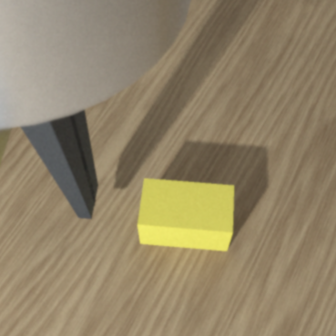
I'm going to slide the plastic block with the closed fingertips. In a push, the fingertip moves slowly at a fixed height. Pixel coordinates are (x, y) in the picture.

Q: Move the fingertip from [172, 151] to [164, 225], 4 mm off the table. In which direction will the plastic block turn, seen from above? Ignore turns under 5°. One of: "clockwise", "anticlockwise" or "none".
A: anticlockwise
